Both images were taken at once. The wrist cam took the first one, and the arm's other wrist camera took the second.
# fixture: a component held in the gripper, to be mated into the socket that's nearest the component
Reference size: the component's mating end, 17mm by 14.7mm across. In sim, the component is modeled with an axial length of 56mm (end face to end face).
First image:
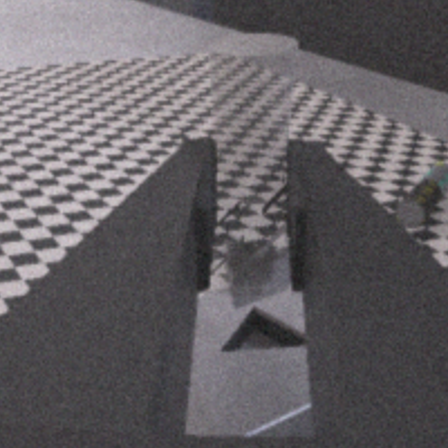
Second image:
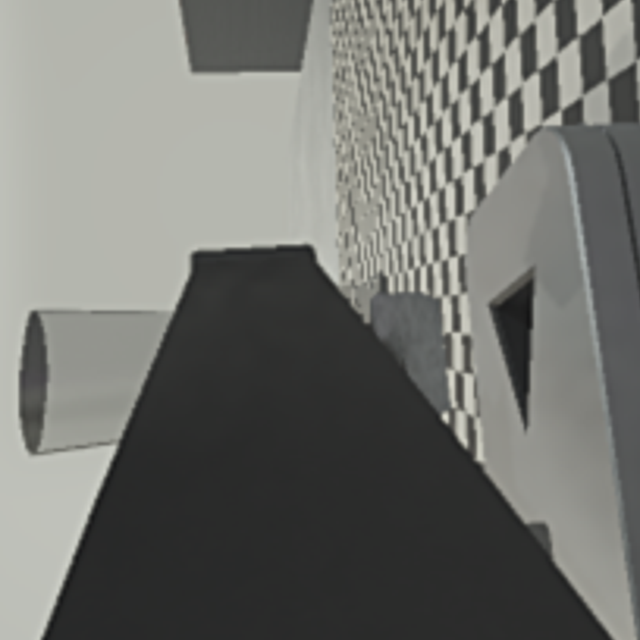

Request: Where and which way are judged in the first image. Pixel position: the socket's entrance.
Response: (266,333)
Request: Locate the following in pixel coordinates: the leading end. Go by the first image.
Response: (250,292)
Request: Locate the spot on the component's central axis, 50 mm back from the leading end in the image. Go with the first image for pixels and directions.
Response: (252,74)
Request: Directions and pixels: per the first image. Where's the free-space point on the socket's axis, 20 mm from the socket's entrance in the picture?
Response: (270,253)
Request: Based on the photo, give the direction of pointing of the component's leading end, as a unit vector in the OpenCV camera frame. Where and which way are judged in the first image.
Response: [-0.01, 0.97, 0.24]
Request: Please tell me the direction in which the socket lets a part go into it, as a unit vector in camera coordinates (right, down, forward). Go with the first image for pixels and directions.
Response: [-0.04, 0.98, 0.20]
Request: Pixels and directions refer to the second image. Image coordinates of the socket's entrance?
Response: (515,334)
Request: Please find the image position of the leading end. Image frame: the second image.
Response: (438,356)
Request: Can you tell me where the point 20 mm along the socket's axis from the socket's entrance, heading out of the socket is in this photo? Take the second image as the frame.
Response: (368,336)
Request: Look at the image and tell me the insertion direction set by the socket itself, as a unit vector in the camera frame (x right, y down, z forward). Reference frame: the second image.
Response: [1.00, -0.02, -0.01]
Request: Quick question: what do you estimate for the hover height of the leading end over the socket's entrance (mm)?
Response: 10 mm
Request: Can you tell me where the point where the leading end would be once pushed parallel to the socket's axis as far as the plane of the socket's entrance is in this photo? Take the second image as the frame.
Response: (510,355)
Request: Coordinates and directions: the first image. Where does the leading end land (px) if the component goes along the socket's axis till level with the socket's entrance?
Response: (248,330)
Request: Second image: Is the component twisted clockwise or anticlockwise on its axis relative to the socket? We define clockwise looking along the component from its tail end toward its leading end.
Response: Anticlockwise
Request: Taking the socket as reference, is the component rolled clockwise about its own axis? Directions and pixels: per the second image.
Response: No
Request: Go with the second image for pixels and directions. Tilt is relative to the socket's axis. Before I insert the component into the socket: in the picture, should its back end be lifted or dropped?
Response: Lifted
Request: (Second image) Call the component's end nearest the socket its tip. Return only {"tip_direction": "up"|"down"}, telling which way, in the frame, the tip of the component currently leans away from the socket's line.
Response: {"tip_direction": "up"}
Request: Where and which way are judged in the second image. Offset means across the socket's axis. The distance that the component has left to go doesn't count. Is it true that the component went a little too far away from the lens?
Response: Yes
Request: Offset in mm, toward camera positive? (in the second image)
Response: -3 mm
